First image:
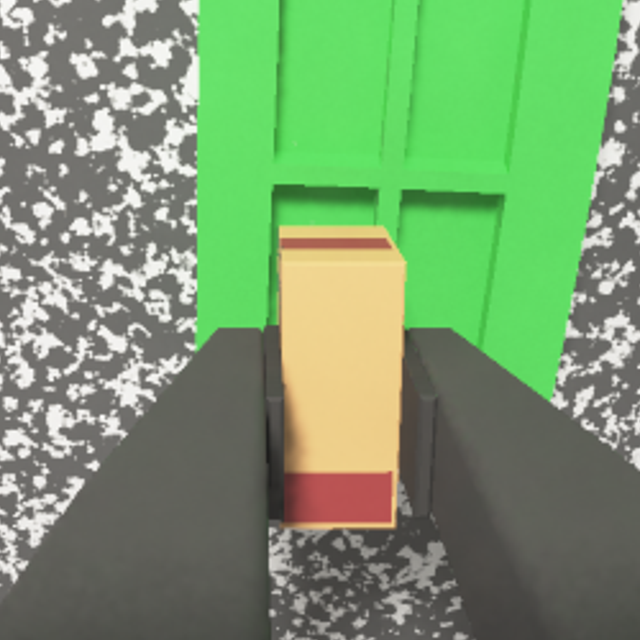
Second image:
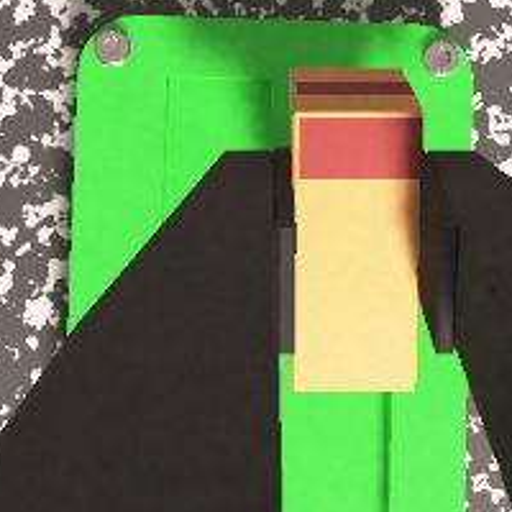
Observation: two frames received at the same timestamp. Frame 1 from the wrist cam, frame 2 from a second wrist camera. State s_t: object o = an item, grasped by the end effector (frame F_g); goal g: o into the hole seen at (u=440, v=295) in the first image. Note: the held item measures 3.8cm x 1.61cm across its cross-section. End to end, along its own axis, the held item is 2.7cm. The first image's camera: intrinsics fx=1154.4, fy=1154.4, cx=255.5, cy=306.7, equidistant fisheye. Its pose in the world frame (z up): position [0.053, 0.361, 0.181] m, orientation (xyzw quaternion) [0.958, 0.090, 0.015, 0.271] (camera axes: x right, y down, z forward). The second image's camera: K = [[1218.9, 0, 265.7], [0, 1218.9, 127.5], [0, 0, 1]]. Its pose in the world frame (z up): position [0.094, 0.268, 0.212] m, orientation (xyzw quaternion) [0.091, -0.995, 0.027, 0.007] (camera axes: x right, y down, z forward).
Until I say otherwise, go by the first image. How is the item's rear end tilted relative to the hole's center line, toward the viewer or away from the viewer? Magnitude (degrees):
toward, 16.8°
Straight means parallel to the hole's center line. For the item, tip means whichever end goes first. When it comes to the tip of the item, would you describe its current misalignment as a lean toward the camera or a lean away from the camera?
Away
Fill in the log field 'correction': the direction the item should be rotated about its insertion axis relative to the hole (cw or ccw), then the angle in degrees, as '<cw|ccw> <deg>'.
cw 1.9
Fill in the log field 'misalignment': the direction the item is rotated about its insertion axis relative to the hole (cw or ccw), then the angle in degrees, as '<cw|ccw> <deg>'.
ccw 1.9
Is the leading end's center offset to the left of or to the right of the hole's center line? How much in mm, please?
left, 19.1 mm
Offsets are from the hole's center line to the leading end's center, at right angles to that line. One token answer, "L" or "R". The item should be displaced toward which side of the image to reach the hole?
R
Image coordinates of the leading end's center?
[329, 345]
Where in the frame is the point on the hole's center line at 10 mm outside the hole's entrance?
[448, 327]
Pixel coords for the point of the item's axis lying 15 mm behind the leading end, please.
[335, 374]
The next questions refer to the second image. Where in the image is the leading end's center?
[343, 192]
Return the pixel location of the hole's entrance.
[215, 197]
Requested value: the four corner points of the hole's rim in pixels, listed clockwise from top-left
[166, 75], [272, 78], [265, 321], [158, 318]
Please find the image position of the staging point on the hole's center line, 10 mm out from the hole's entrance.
[214, 198]
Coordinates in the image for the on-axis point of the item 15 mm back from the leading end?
[350, 225]
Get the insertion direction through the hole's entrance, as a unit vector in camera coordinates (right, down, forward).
[-0.02, 0.05, 1.00]
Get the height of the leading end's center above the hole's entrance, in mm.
14.1 mm
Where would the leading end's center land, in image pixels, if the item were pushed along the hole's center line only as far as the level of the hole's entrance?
[336, 192]
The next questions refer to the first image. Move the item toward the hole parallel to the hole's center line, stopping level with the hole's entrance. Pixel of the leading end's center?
[326, 298]
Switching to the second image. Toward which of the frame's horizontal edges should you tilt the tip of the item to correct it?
Toward the bottom edge
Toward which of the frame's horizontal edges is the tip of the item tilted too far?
Toward the top edge
